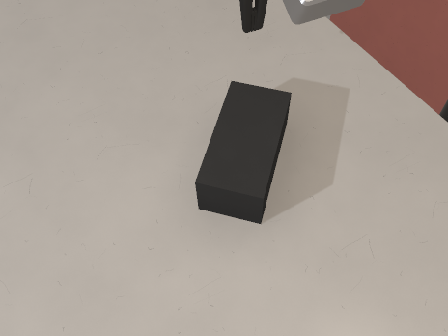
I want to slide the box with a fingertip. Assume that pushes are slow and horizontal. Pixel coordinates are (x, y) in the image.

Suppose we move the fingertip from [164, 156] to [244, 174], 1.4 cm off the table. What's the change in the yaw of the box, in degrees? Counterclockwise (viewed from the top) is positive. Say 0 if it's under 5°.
33
